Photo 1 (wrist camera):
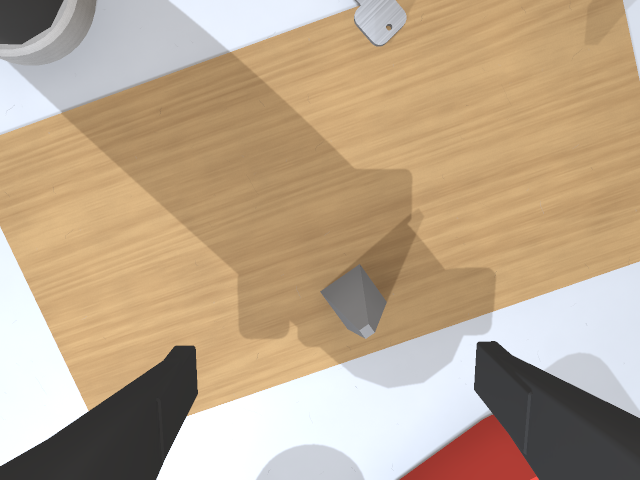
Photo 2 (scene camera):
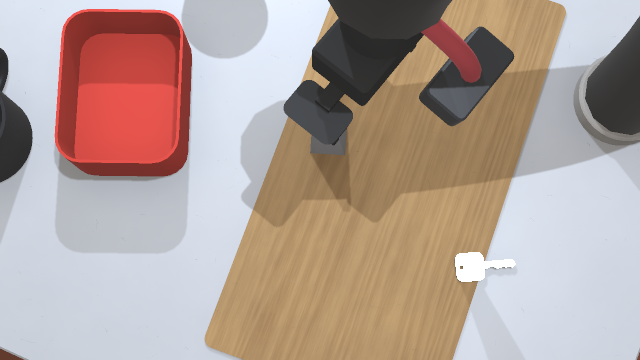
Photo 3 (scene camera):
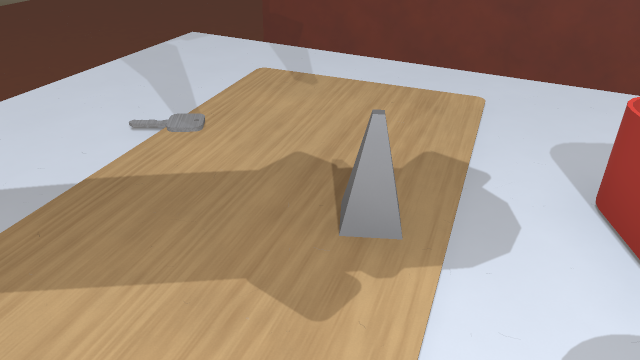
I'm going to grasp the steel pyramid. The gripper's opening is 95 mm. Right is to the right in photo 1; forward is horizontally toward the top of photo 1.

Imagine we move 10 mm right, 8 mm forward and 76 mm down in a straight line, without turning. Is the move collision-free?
Yes
